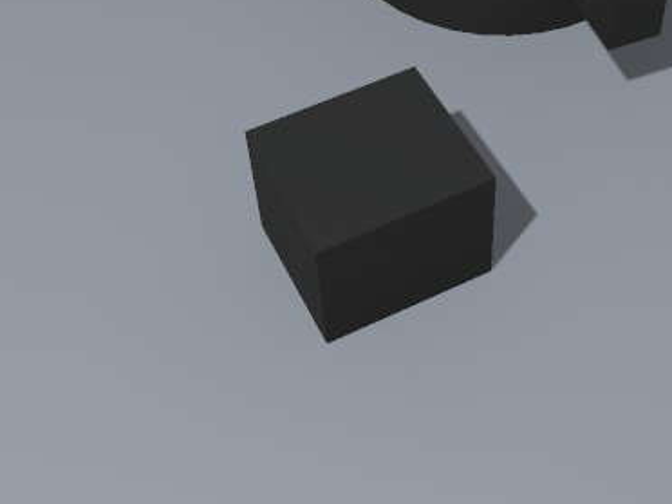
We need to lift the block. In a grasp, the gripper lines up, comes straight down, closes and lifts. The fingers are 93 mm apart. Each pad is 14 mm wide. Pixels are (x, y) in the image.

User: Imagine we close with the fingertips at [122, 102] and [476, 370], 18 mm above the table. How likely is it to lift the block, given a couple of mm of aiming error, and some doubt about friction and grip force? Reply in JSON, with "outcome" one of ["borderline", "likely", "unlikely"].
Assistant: {"outcome": "borderline"}
